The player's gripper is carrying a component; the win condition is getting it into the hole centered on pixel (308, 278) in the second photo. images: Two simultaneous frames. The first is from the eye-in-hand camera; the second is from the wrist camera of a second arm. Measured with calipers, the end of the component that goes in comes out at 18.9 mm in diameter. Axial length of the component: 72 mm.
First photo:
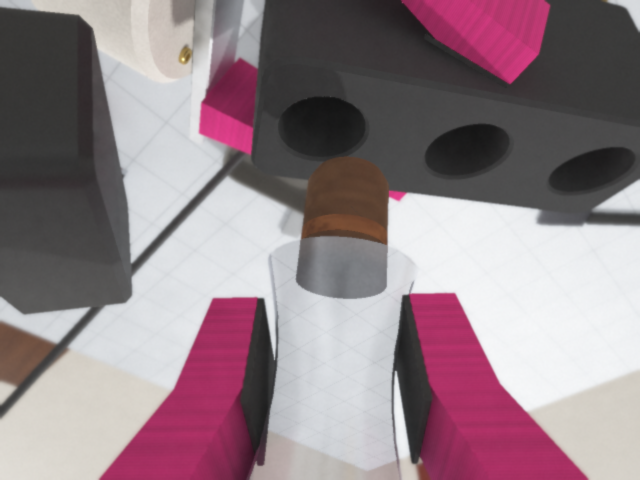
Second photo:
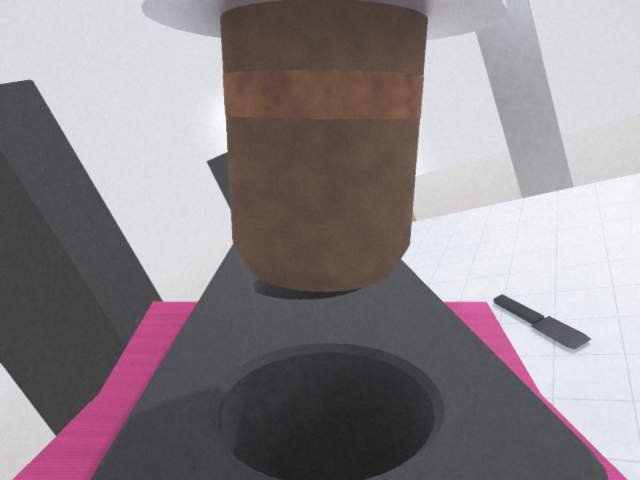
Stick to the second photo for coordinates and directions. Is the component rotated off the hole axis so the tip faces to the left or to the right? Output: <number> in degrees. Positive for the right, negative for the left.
-2
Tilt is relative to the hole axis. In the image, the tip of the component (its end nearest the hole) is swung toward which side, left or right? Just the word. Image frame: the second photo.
left
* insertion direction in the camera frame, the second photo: [0.03, 0.98, 0.21]
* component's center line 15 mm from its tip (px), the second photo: x=322, y=120
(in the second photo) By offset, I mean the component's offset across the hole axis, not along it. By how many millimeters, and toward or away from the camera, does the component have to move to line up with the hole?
33.0 mm away from the camera.
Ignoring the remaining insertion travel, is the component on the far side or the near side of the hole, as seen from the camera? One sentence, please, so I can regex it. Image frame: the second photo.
It is on the near side.
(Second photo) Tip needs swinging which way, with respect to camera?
Toward the camera.
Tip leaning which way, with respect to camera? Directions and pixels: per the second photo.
Away from the camera.
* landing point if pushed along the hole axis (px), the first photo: x=346, y=137
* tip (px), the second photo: x=321, y=261
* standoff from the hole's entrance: 12.3 mm
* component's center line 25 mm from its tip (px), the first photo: x=341, y=276
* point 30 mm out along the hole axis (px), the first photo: x=488, y=257
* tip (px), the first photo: x=348, y=177
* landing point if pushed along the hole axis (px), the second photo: x=324, y=363
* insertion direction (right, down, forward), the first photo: [-0.01, -0.89, 0.45]
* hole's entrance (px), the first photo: x=466, y=154
